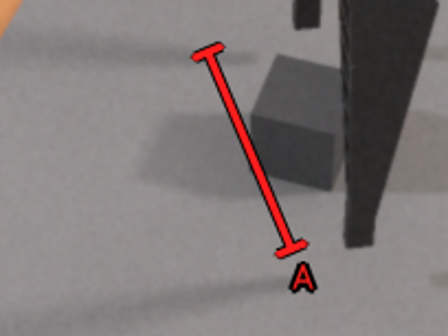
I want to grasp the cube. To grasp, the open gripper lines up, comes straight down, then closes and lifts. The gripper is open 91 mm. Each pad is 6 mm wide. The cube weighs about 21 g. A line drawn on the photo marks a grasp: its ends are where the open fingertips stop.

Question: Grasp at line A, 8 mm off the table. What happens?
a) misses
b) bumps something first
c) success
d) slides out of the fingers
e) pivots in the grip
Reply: d
